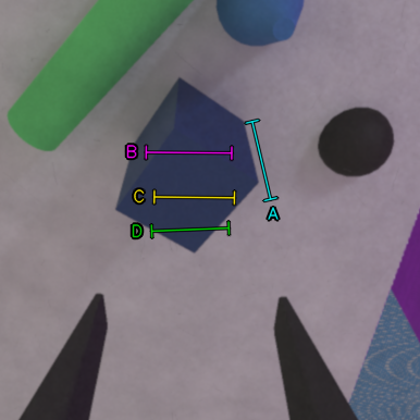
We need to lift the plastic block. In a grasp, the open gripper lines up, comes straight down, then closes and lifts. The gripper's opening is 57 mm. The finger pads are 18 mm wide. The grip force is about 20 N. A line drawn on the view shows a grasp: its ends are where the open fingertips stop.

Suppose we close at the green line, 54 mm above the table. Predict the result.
A finger catches its edge, and pushes it aside.
